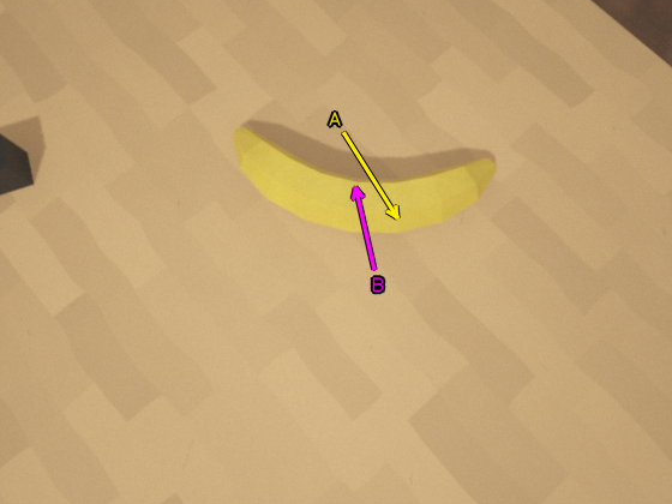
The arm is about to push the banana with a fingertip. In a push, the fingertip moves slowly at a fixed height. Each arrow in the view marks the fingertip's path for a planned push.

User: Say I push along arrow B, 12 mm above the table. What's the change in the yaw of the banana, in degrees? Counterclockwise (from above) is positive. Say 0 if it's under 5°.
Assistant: 0
